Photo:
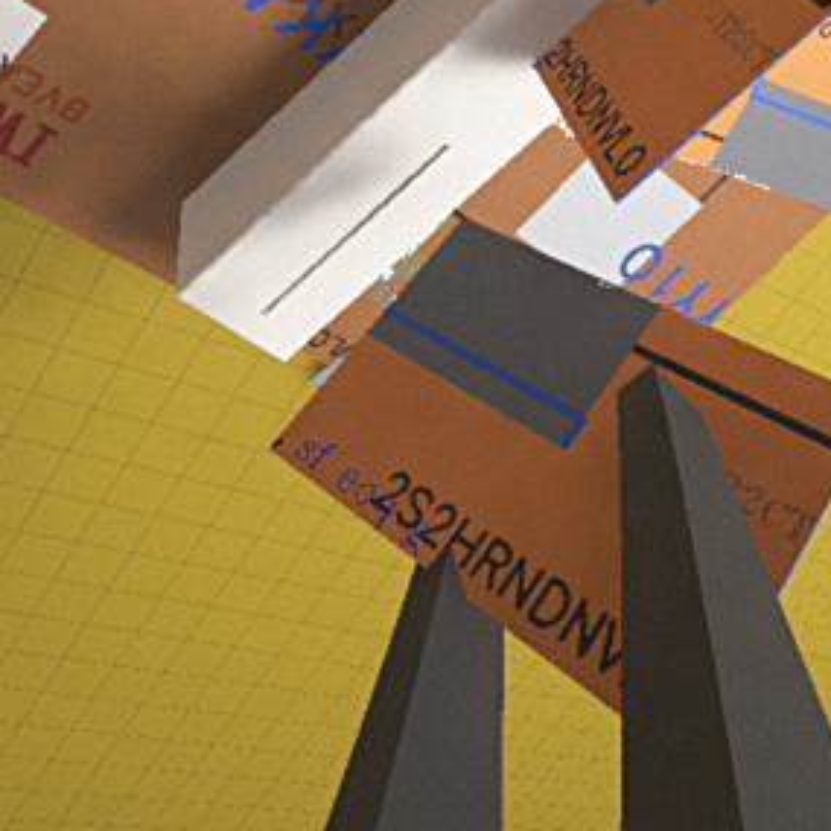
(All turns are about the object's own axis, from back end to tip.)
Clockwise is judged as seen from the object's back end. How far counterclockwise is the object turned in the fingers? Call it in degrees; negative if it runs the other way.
-21

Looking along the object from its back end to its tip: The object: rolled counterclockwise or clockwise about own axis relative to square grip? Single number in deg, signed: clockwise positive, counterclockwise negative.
21

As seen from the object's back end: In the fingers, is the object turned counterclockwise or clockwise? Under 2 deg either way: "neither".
clockwise

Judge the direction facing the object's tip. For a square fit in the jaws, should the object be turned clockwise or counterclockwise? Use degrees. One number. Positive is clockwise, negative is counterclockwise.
21
